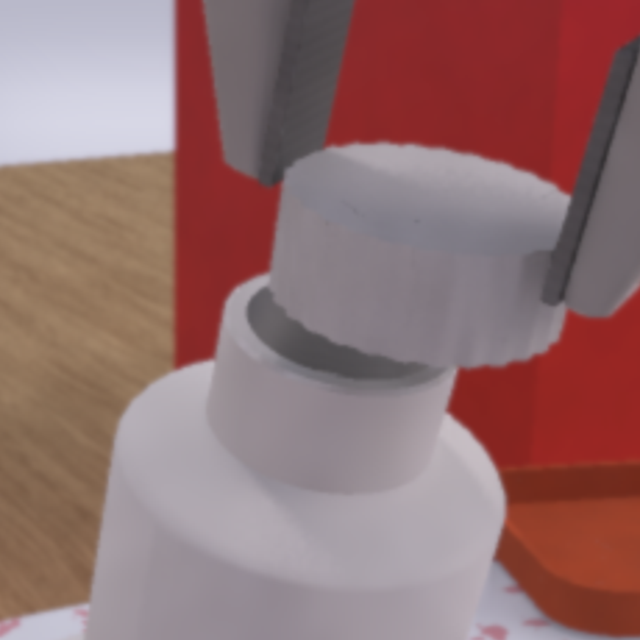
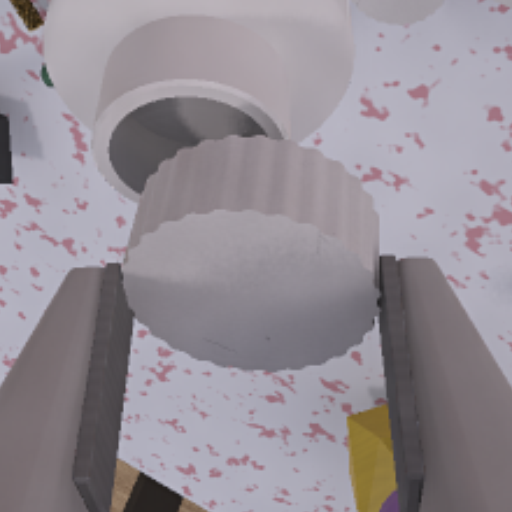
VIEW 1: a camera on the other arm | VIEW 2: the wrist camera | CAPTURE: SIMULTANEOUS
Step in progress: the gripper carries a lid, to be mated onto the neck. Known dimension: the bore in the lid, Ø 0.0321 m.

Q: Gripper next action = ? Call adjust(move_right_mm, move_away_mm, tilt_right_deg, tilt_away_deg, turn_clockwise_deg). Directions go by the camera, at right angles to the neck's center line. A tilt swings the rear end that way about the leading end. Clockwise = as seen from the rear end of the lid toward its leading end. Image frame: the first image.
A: adjust(-7.9, 7.9, 3, -5, 0)
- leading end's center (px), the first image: [414, 301]
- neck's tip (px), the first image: [343, 326]
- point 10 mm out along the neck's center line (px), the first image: [358, 259]
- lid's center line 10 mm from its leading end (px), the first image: [428, 225]
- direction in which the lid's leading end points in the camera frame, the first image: [-0.10, 0.88, 0.47]
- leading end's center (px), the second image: [257, 223]
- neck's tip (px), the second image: [190, 156]
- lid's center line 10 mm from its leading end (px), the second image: [251, 276]
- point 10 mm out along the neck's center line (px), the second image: [186, 206]
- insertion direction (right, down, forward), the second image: [0.03, -0.70, 0.72]
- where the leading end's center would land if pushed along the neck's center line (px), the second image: [258, 173]
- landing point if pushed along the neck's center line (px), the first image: [396, 370]
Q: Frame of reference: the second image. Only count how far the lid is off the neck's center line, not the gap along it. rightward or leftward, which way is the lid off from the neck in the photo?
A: rightward
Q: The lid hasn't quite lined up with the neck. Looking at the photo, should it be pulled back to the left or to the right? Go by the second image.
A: It should be pulled back to the left.
